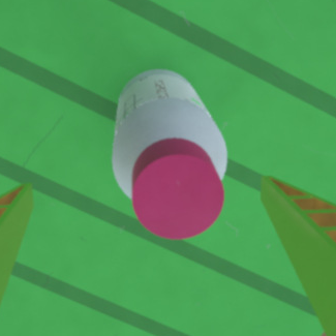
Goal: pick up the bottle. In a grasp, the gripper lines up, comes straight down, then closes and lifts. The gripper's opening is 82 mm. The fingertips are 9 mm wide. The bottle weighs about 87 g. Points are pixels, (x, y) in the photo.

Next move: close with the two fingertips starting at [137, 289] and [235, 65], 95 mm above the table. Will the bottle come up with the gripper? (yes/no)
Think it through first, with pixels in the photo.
Way in: clear.
The fingers overlap it by 8 mm from their tips.
Width at the pads: 27 mm
Once gripped, the pads press on it head-on.
Weight: about 87 g
Center of mass: [164, 137], 2 mm horizontally from the middle of where it's gripped
The pads can hold that.
Answer: yes
